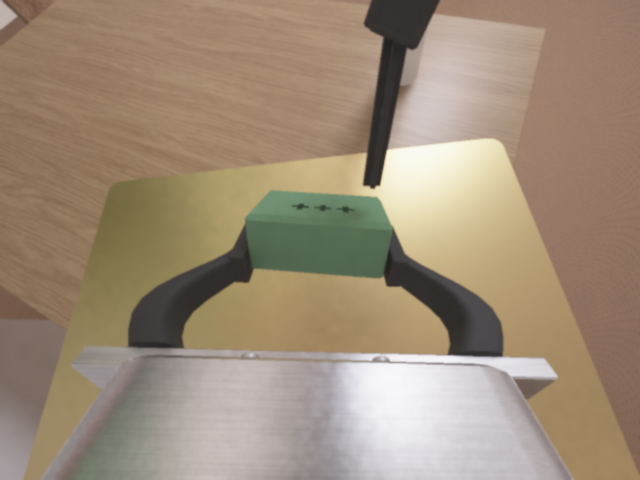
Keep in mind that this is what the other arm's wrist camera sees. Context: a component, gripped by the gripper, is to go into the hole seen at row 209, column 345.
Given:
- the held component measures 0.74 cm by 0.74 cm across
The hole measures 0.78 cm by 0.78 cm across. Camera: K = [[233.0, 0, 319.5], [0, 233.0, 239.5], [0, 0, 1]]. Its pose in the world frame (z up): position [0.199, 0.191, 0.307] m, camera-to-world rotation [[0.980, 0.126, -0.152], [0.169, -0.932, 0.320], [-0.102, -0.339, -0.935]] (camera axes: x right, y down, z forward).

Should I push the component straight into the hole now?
No. Tilt the component's back end 10 degrees away from the camera, pivoting on its tip. Twist it 4 degrees clockwise, as seen from its back end. Move the component 9.9 mm left and 2.1 mm towards the camera. Then push it straight in.

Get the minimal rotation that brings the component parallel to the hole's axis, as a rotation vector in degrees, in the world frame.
[-10, -1, 1]

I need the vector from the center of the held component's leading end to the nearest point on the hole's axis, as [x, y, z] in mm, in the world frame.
[-9.9, -1.7, 1.5]

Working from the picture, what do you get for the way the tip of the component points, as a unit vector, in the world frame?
[-0.01, -0.53, -0.85]

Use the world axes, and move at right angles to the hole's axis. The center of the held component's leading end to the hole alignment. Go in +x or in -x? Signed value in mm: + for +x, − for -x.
-9.9

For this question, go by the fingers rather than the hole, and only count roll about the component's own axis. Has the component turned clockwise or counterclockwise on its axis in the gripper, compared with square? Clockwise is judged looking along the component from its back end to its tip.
counterclockwise

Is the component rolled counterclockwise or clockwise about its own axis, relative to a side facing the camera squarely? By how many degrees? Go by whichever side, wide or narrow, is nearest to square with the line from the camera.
13 degrees counterclockwise
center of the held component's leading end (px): [371, 185]
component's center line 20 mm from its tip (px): [379, 136]
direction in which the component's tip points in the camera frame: [-0.02, 0.78, 0.62]
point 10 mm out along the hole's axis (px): [347, 187]
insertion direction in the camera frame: [-0.04, 0.87, 0.48]
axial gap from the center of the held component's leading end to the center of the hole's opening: 11.3 mm
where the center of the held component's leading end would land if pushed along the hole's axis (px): [367, 209]
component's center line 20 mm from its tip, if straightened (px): [378, 134]
